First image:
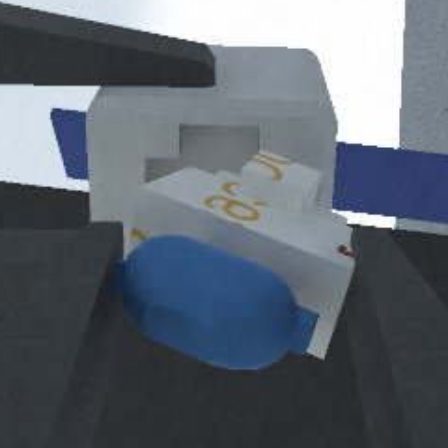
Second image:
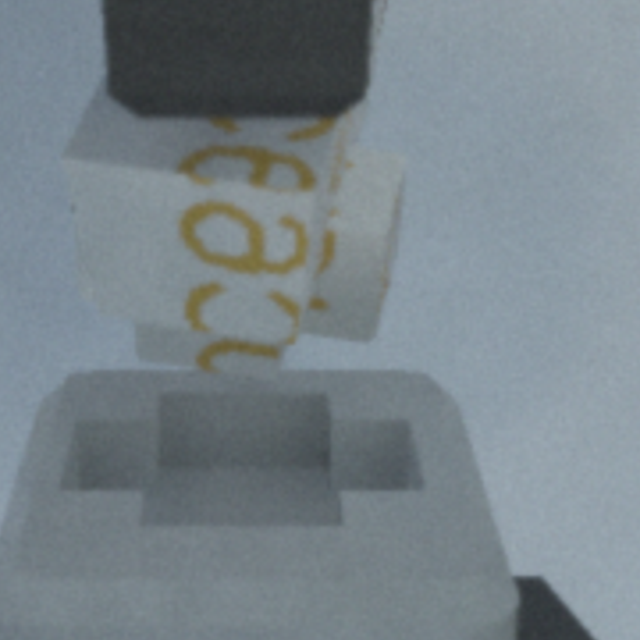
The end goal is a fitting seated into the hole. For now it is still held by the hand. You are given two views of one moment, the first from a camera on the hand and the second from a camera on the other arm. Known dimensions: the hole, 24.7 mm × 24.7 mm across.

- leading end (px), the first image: [277, 219]
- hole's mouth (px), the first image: [218, 195]
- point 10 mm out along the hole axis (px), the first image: [216, 219]
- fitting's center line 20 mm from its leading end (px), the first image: [230, 274]
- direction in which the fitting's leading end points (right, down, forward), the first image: [0.36, -0.41, 0.84]
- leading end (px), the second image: [239, 282]
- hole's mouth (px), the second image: [242, 453]
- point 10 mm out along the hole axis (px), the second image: [242, 316]
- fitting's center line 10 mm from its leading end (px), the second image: [242, 164]
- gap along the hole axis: 10 mm
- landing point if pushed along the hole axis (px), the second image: [240, 404]
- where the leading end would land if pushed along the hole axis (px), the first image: [275, 196]

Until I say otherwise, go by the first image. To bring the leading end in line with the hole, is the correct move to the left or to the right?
left

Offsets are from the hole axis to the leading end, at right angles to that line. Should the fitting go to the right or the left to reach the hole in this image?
The left

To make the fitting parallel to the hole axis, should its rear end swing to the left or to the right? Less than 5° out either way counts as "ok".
right

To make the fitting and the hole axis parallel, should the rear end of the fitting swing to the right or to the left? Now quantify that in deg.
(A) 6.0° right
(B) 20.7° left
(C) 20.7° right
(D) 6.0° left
C

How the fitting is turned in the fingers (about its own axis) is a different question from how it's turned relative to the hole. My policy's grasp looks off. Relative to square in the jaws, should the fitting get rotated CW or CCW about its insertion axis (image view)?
CCW

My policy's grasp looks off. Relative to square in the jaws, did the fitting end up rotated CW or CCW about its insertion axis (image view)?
CW

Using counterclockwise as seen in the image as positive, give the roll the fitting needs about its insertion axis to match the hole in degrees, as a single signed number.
11.9

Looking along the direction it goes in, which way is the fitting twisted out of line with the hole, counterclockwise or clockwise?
It's twisted 11.9° clockwise out of line.

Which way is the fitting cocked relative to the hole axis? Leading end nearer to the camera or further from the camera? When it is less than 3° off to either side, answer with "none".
none

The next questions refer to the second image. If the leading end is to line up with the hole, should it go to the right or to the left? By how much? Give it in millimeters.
0 mm
